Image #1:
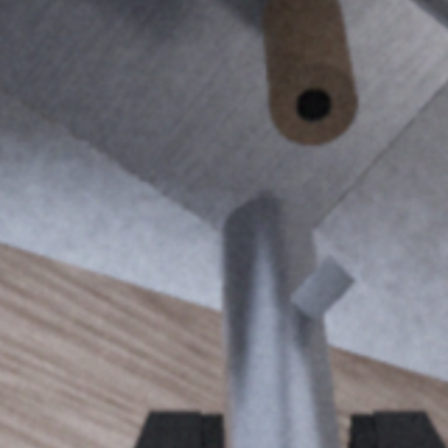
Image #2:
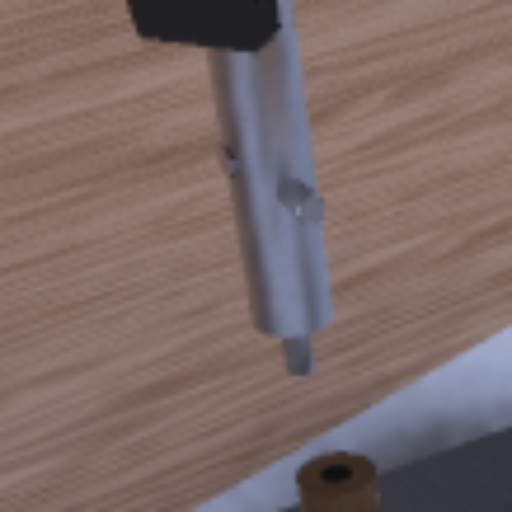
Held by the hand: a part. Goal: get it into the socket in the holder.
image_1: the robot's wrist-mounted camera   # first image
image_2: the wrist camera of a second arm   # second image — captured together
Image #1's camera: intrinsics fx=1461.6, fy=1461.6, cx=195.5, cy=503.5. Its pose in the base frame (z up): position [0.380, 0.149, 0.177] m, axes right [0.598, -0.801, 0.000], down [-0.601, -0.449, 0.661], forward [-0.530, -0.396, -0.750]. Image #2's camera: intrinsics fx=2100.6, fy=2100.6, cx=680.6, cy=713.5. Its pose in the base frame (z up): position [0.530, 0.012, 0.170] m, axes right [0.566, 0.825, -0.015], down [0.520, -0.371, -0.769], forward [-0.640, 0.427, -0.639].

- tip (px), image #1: (264, 204)
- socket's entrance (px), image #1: (313, 105)
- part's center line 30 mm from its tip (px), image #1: (276, 375)
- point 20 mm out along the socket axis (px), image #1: (326, 199)
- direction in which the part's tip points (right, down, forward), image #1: [0.00, -0.66, 0.75]
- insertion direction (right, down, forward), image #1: [0.00, -0.66, 0.75]
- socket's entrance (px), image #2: (336, 473)
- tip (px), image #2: (300, 368)
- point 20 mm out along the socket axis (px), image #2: (315, 325)
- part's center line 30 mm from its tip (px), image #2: (264, 131)
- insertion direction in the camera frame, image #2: [0.02, 0.77, 0.64]
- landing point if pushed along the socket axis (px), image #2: (311, 442)
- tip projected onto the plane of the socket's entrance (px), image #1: (261, 156)
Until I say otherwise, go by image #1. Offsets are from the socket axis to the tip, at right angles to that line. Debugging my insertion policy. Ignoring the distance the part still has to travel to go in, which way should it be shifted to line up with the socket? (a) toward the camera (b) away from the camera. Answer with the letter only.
a
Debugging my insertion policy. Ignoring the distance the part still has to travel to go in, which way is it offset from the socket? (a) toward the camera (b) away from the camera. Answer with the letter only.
b
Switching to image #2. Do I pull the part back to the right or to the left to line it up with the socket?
right
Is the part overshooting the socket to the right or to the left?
left
